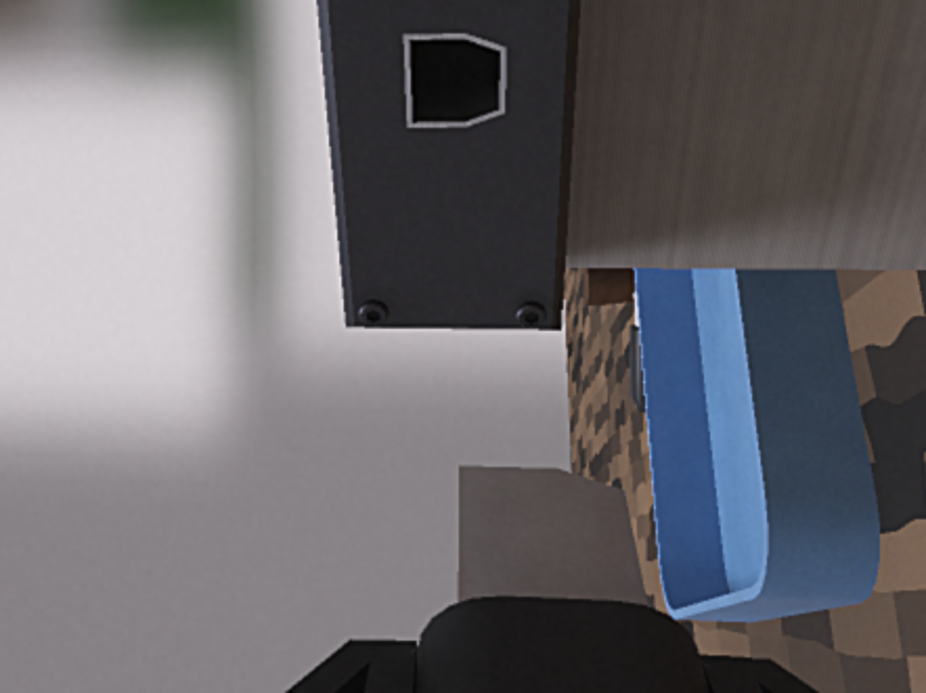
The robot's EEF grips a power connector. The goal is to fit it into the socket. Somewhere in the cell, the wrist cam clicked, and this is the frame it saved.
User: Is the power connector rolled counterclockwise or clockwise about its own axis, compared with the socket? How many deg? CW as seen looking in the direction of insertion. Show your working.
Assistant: Across its tip, its midline runs from [460, 528] to [620, 533]
Matched to the socket, that would run from [460, 528] to [620, 533]
So it's rolled about 0°
=> 0°
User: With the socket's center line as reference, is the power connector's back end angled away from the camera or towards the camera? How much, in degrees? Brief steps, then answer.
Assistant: If it were straight, the power connector would be seen about 51° from end-on
It's seen about 44° from end-on
Its back end leans 51 - 44 = 7° towards the camera, so its tip points away from the camera
=> 7° towards
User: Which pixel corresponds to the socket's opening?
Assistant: [455, 81]
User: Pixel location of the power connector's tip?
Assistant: [539, 530]
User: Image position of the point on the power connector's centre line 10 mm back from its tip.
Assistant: [549, 637]
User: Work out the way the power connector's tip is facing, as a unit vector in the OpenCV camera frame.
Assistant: [0.10, -0.42, 0.90]
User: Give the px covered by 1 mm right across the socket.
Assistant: 6.8
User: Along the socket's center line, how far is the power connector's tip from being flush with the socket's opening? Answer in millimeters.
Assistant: 79.9 mm
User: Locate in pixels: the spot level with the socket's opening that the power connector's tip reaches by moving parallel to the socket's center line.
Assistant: [505, 81]
